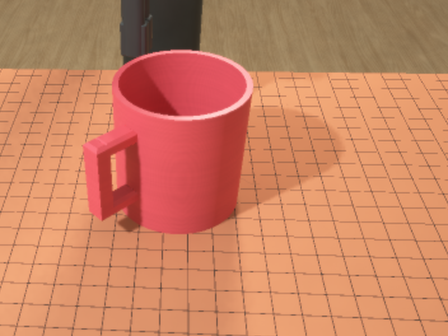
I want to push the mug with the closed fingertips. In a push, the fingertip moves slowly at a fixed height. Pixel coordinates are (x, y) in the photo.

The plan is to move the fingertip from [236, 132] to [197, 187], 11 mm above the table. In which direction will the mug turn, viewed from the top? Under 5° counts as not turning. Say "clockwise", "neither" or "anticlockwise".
clockwise
